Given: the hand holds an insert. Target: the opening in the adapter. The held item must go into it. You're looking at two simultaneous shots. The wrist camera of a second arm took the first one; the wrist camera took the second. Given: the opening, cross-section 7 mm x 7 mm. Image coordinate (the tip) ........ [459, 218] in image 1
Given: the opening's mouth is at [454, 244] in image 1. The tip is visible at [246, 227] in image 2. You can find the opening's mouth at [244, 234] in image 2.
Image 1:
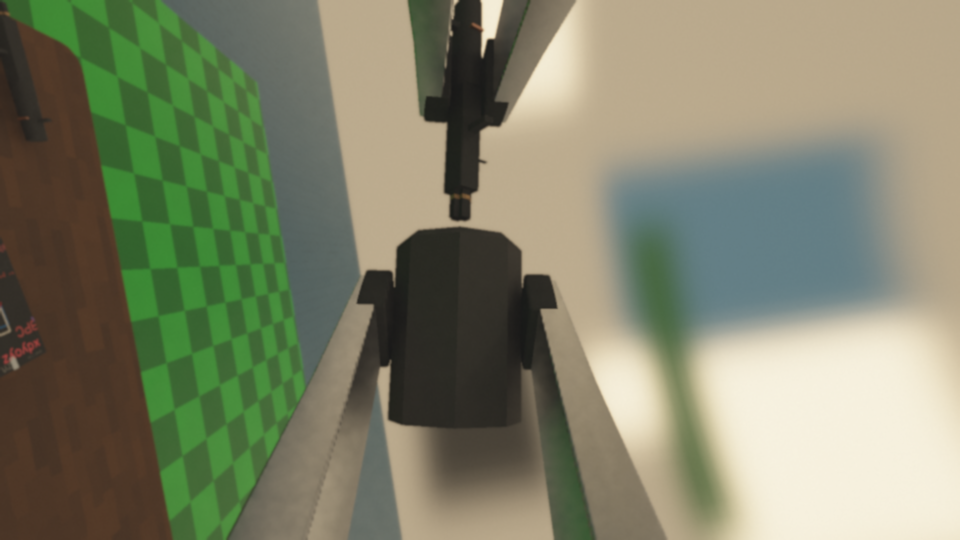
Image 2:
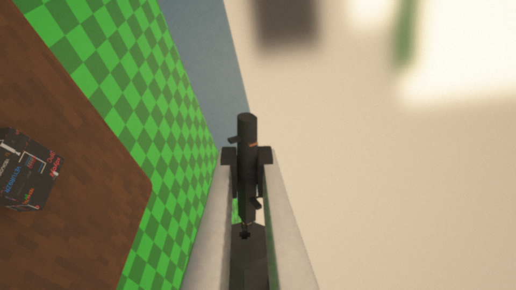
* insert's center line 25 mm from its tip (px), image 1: [462, 141]
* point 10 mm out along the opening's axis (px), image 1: [455, 212]
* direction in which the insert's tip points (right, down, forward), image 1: [-0.03, 0.98, -0.20]
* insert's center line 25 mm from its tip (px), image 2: [246, 195]
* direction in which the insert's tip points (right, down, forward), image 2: [-0.03, 0.85, 0.53]
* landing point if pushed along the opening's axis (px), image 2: [246, 235]
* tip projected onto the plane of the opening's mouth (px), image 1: [459, 244]
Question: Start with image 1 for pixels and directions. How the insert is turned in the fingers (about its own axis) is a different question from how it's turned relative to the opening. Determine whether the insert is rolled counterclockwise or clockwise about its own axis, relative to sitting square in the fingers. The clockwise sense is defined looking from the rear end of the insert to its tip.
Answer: counterclockwise
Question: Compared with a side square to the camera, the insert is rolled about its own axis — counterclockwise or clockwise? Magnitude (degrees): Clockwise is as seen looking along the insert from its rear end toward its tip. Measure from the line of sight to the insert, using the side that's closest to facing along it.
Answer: 34° counterclockwise
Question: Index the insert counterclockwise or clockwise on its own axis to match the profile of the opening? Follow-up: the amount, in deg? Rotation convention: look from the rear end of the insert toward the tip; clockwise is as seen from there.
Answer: 34° clockwise
